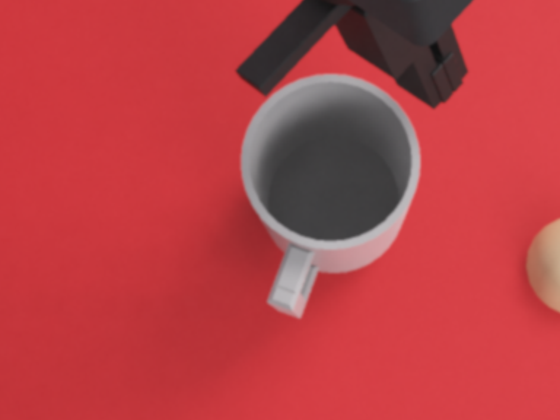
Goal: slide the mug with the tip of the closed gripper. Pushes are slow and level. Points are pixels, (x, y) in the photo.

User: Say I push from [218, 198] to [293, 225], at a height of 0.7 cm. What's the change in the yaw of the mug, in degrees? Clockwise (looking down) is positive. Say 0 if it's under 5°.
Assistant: -13
